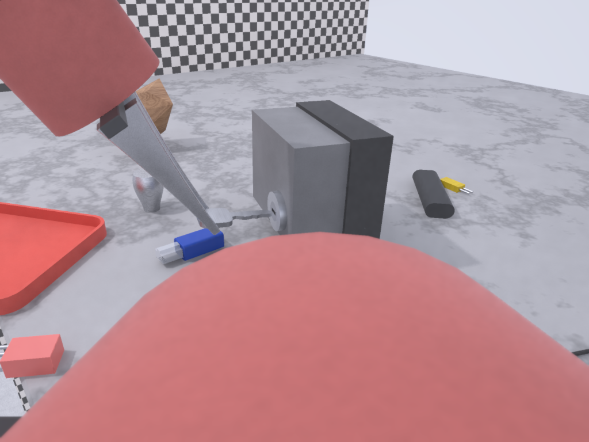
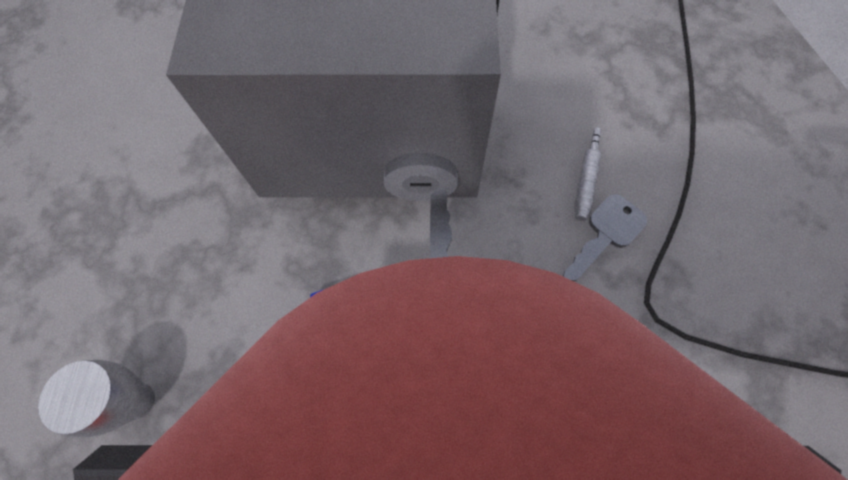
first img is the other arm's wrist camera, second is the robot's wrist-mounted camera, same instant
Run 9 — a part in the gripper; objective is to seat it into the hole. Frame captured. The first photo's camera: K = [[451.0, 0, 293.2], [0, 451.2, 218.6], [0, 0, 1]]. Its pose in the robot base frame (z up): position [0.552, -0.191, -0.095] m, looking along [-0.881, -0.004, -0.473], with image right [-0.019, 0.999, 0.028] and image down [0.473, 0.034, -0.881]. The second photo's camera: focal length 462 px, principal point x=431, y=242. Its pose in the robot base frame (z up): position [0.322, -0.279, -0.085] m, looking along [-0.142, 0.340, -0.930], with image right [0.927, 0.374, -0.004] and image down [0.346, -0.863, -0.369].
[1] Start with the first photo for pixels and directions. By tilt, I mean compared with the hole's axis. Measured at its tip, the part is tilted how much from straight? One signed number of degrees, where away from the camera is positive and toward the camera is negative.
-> +2°
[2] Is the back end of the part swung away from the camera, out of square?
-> No
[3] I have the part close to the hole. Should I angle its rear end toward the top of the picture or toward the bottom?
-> Bottom
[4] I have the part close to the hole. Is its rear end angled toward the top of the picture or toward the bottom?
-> Top
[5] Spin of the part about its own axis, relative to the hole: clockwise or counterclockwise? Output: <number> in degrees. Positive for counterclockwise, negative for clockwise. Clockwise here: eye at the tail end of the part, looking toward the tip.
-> 0
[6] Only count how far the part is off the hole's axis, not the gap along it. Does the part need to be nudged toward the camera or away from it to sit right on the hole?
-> Away from it
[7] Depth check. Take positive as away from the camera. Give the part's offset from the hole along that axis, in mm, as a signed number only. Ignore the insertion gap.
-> -7.6
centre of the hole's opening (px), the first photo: x=273, y=211
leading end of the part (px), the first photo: x=272, y=213
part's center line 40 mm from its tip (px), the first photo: x=210, y=218
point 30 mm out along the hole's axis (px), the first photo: x=229, y=217
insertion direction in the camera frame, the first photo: [0.93, -0.15, 0.32]
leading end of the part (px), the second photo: x=440, y=189
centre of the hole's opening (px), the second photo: x=420, y=184
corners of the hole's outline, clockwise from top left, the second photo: x=409, y=182, x=431, y=182, x=431, y=186, x=410, y=186
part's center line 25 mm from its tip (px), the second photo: x=441, y=254
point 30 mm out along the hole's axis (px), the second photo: x=419, y=263
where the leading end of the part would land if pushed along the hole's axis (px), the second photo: x=440, y=180
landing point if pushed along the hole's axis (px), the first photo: x=277, y=212
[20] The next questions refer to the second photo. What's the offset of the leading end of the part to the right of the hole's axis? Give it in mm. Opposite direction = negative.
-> 7.2
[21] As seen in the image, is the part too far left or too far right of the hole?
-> Too far right
